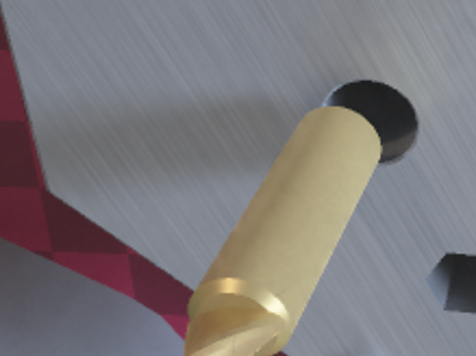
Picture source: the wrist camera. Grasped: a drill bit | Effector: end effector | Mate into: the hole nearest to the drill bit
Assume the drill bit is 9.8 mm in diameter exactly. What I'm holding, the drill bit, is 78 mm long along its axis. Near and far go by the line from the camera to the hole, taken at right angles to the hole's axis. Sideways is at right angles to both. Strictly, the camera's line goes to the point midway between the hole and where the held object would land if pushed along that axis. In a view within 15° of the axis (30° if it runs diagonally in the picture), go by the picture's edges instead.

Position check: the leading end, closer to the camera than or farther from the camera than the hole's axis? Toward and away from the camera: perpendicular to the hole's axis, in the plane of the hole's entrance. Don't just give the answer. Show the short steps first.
Leading end at [341, 138], hole at [369, 123]
Gap along the axis ≈ 3.1 mm
Pushed straight in, it lands at [346, 126]
Its miss has a component of 11.2 px farther from the camera
Scale that way ≈ 7.43 px/mm
Offset = 11.2 / 7.43 = 1.5 mm
Answer: Farther
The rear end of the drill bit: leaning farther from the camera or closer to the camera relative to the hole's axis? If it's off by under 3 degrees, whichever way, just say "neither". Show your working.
If it were straight, the drill bit would be seen about 30° from end-on
It's seen about 35° from end-on
Its rear end leans 35 - 30 = 5° farther from the camera, so its leading end points closer to the camera
Answer: Farther
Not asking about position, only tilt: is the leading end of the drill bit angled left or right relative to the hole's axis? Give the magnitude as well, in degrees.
Right, 3 degrees
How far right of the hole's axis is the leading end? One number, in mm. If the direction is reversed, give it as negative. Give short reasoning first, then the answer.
Leading end at [341, 138], hole at [369, 123]
Gap along the axis ≈ 3.1 mm
Pushed straight in, it lands at [346, 126]
Its miss has a component of 20.2 px left
Scale that way ≈ 8.87 px/mm
Offset = 20.2 / 8.87 = 2.3 mm
Answer: -2.3
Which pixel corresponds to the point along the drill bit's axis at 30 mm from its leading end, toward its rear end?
[253, 294]
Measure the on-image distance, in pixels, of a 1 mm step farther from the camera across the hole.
7.4
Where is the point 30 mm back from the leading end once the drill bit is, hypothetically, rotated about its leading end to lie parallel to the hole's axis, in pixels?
[278, 282]
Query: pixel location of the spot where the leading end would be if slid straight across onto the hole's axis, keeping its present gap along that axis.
[364, 136]
